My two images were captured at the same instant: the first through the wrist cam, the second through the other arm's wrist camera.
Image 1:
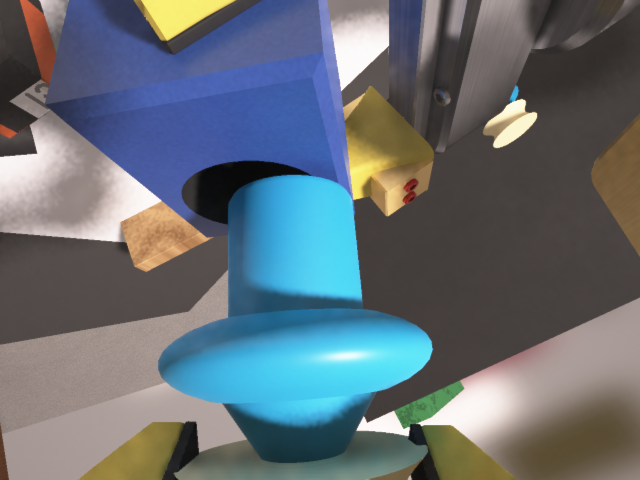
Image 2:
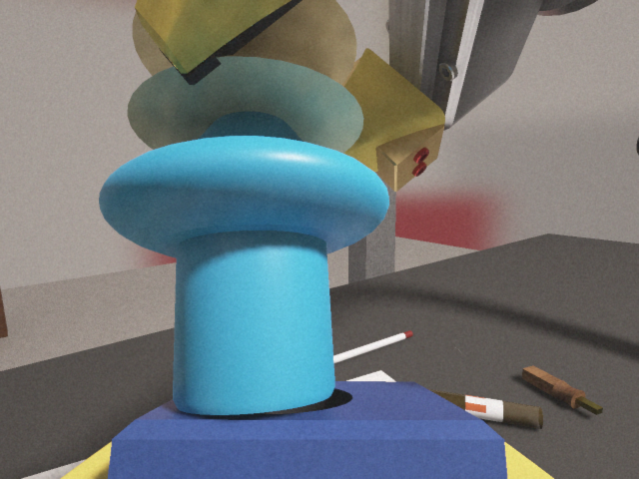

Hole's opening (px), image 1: (255, 199)
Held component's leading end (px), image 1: (290, 202)
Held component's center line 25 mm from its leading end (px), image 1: (296, 315)
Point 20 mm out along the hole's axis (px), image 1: (256, 287)
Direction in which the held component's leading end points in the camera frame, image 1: [-0.07, -0.95, 0.30]
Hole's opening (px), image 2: (271, 395)
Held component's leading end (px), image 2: (256, 397)
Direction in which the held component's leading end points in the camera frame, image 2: [0.06, 0.97, -0.22]
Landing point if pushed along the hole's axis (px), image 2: (256, 403)
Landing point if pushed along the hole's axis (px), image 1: (290, 198)
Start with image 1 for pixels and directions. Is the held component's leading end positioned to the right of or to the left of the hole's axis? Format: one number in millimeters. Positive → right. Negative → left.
+7.8
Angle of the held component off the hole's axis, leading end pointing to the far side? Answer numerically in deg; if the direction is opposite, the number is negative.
-3.6
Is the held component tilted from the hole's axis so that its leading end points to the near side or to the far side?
Near side
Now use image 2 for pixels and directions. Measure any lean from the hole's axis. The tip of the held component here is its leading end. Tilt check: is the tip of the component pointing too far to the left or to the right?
right
